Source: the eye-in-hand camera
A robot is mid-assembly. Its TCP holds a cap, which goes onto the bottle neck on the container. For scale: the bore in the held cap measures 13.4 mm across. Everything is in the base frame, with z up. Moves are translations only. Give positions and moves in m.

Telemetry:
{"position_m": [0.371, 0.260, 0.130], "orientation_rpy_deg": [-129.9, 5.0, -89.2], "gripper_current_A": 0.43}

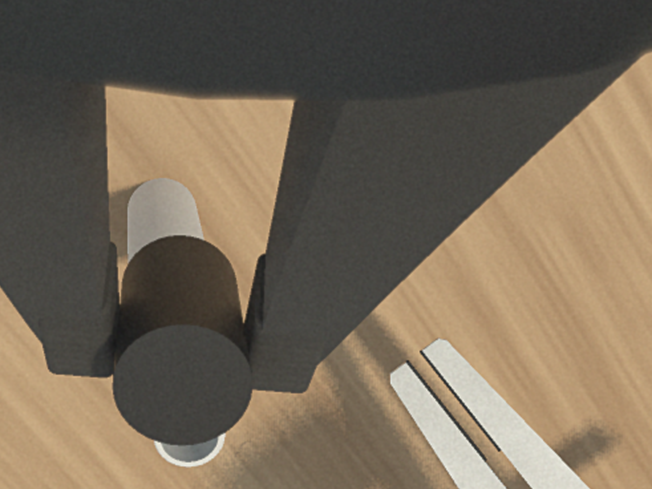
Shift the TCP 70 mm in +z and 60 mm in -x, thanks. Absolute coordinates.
[0.311, 0.260, 0.200]
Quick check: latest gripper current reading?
0.43 A
